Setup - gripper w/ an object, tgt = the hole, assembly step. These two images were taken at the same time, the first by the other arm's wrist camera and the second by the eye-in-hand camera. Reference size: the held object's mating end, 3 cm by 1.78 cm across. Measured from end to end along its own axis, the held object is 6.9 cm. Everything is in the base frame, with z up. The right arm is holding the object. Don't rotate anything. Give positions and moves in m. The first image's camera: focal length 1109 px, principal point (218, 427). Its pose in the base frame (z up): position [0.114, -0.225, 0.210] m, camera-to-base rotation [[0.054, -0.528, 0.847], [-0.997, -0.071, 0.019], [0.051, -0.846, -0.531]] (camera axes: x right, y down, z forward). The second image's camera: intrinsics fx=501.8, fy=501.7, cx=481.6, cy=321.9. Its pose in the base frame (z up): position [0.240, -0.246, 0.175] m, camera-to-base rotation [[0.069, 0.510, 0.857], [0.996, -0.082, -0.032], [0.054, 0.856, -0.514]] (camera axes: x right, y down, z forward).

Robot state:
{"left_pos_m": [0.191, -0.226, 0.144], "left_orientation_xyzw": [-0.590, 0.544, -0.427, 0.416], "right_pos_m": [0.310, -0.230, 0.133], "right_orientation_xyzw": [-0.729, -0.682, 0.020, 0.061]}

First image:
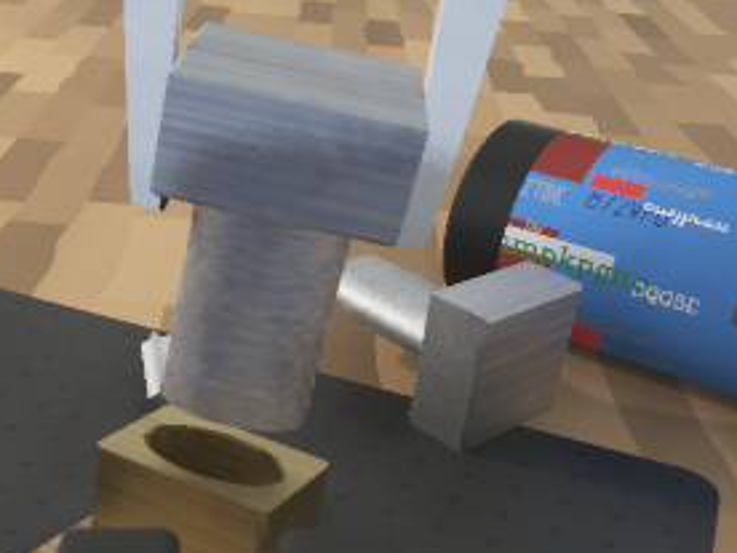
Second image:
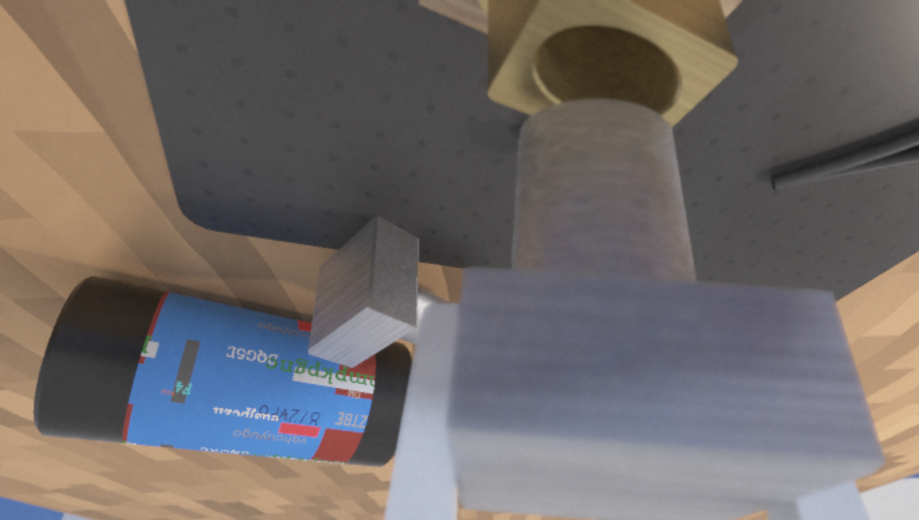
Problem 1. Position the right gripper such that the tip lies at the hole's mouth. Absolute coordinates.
[0.303, -0.227, 0.125]
